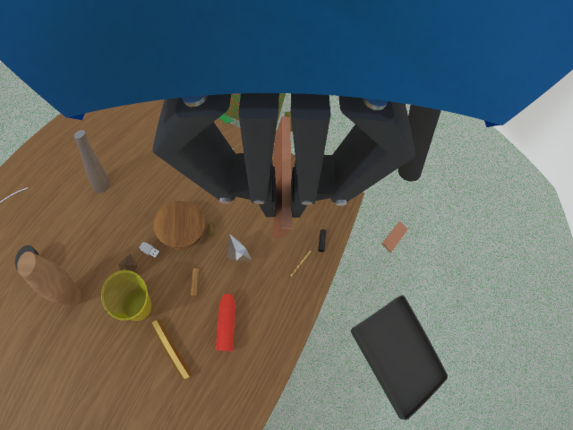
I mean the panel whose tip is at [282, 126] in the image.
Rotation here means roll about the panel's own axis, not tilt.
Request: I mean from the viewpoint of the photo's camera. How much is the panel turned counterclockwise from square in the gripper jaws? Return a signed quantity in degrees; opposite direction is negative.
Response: -13

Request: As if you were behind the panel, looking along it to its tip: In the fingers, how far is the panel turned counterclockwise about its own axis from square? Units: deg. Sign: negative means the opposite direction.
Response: -13
